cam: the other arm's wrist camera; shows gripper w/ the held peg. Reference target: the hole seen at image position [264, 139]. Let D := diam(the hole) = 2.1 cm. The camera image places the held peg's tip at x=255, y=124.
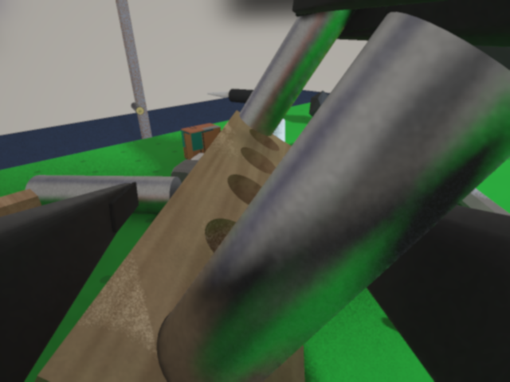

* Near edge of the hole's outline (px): x=262, y=144
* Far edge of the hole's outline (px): x=266, y=135
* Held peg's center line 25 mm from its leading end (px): x=282, y=83
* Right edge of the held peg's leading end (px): x=271, y=135
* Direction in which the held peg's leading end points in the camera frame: [-0.52, 0.74, 0.43]
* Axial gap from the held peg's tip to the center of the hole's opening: 8 mm
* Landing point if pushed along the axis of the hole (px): x=247, y=136
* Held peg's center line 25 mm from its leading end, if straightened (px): x=282, y=83
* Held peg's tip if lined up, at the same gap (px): x=272, y=128

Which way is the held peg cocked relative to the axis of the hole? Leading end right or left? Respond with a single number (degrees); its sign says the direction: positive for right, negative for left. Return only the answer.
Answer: 0

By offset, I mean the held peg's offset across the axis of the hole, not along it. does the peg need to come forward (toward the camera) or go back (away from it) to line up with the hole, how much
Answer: back, 14 mm
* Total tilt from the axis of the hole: 1°
